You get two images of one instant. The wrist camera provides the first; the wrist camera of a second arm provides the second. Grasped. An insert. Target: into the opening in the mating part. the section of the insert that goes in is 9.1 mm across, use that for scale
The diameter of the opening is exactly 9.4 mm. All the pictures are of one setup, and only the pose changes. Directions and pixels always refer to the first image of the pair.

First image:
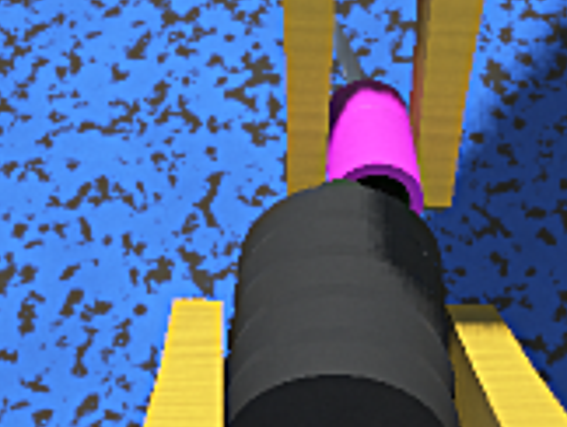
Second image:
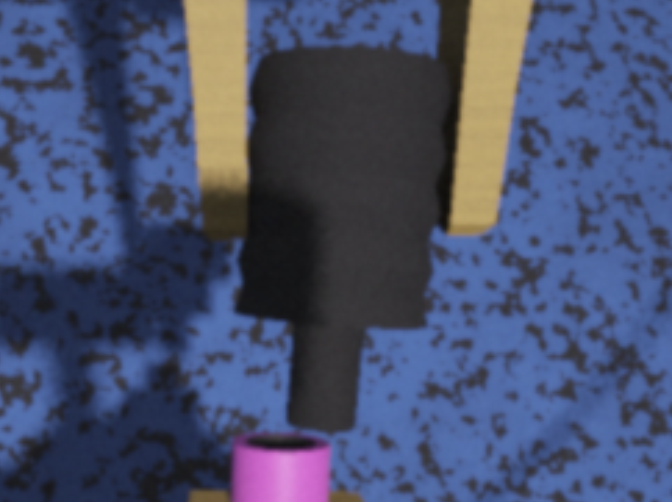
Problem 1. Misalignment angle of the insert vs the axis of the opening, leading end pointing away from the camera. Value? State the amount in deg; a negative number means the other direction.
1
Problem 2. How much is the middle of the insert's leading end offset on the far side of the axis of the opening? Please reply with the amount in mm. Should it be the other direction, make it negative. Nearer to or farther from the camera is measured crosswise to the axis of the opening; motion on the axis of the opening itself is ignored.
-1.8

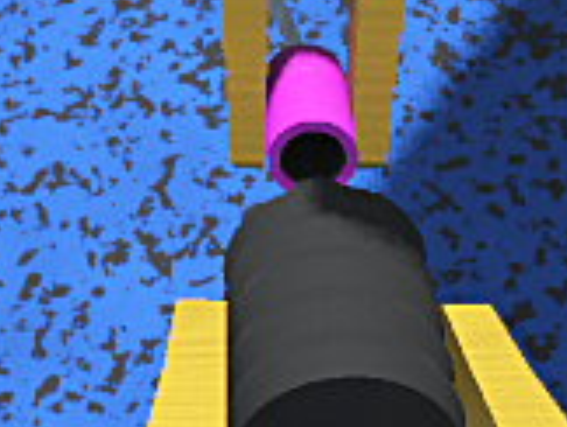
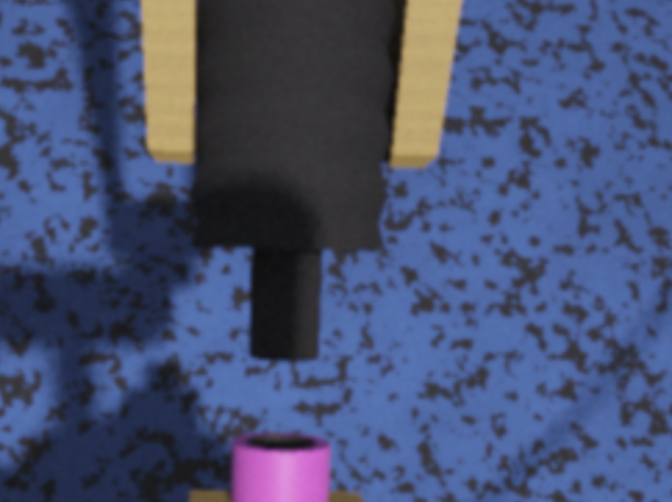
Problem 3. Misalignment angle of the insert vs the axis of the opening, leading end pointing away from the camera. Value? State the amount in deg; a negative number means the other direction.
0
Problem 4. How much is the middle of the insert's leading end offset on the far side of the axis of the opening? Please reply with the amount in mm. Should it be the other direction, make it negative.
0.0

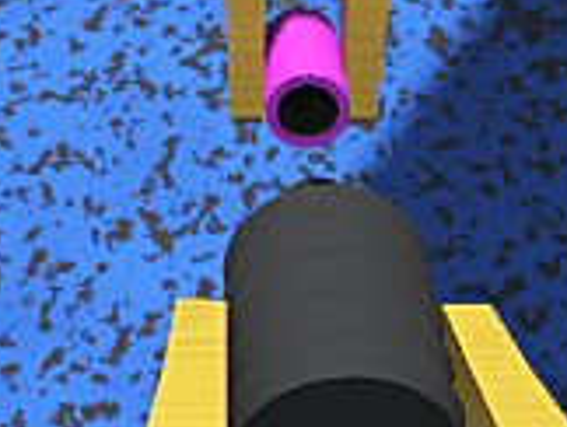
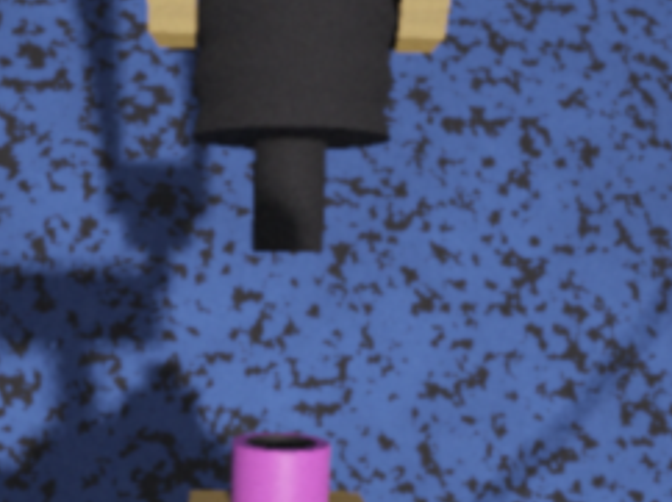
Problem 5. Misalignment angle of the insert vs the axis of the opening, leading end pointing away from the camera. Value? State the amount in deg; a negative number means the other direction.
0
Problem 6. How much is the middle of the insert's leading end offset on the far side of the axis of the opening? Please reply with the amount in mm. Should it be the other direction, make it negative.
-0.1
